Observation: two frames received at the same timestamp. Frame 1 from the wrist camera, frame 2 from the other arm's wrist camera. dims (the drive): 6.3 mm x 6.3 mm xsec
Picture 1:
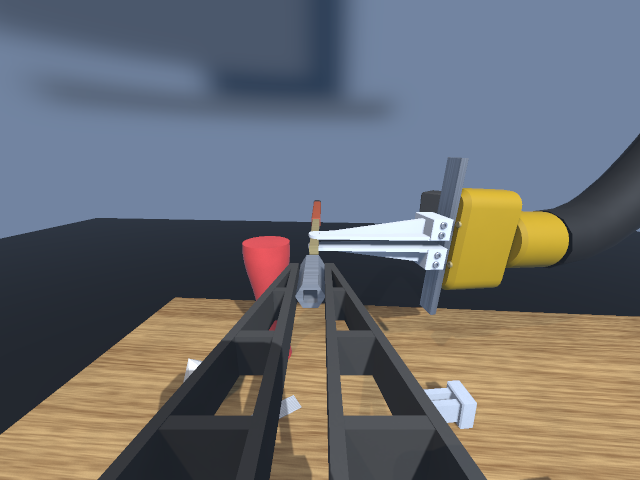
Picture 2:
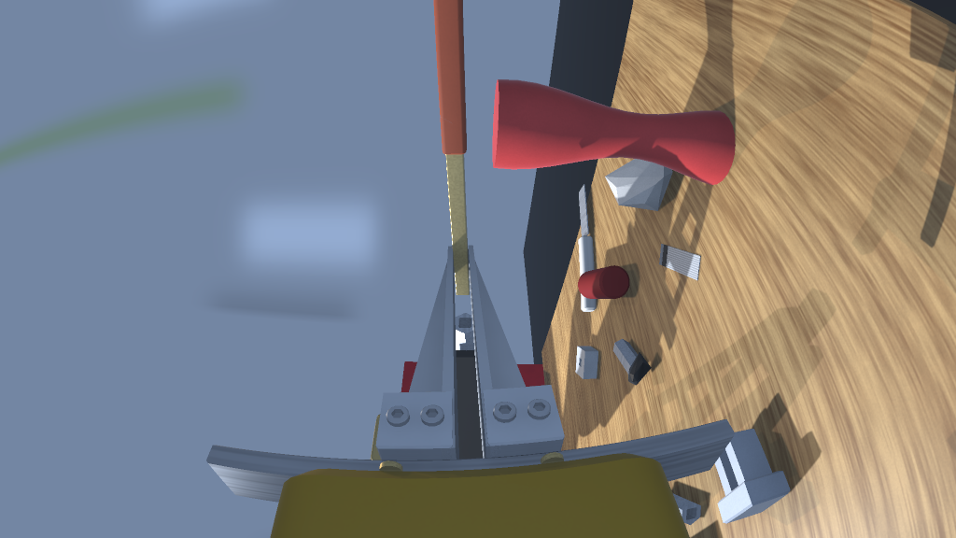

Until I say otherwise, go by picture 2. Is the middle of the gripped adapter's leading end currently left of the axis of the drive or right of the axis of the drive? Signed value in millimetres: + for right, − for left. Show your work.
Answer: Leading end at (465, 322), drive at (462, 290)
Gap along the axis ≈ 24.8 mm
Pushed straight on, it lands at (462, 290)
Its miss has a component of 0.0 px right
Scale that way ≈ 2.06 px/mm
Offset = 0.0 / 2.06 = 0.0 mm
Final answer: 0.0
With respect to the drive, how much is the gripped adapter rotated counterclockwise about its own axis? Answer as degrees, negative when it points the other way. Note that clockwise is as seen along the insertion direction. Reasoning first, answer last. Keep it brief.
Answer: Across its leading end, its midline runs from (453, 322) to (476, 322)
Matched to the drive, that would run from (453, 322) to (476, 322)
So it's rolled about 0°
Final answer: 0
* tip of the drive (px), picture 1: (313, 250)
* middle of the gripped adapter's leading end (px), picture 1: (312, 264)
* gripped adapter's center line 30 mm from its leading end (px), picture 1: (310, 288)
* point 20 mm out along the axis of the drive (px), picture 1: (313, 261)
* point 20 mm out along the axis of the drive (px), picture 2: (464, 316)
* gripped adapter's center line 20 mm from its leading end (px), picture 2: (466, 344)
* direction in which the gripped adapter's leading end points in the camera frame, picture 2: [-0.01, -0.74, -0.67]
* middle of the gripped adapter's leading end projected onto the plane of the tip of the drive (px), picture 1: (313, 250)
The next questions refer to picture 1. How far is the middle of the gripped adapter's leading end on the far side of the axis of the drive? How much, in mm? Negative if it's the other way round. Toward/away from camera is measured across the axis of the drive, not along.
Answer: 0.0
